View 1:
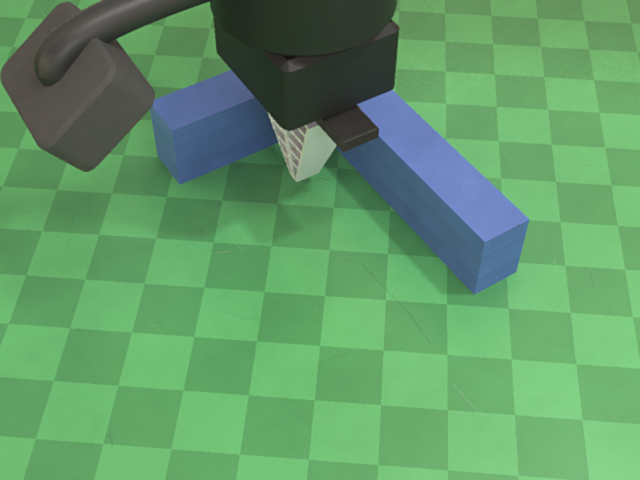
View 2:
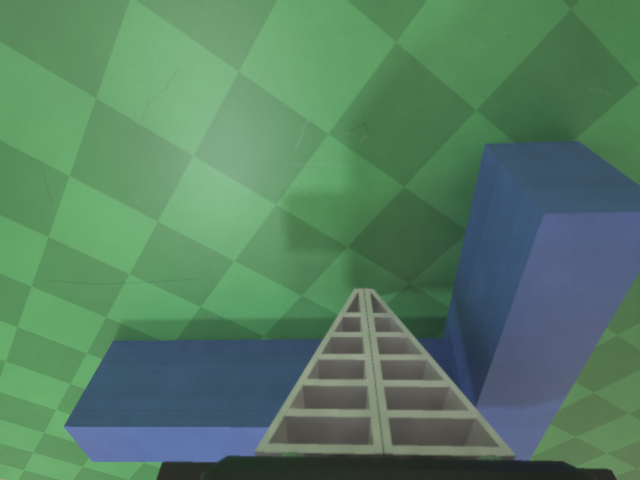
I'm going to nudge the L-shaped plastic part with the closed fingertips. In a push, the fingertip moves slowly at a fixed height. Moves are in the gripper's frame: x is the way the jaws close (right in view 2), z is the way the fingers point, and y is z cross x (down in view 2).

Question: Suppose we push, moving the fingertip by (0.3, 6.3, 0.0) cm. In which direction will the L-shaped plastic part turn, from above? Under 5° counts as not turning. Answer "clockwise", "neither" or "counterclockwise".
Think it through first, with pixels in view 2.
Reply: The push goes from (362, 302) to (364, 407).
In view 2, it goes mostly down.
The center of mass is at (364, 369). Projected to the push's height, it's at (362, 343).
The push's line passes through the center of mass.
Pushing down, through the center of mass, slides it with almost no turn.
Answer: neither

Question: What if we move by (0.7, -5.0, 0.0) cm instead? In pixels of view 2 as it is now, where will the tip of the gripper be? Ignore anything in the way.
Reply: (399, 160)

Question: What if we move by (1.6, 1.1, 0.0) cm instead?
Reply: (408, 325)

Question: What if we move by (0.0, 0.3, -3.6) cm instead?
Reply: (371, 408)

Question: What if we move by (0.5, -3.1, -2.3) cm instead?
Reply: (398, 279)
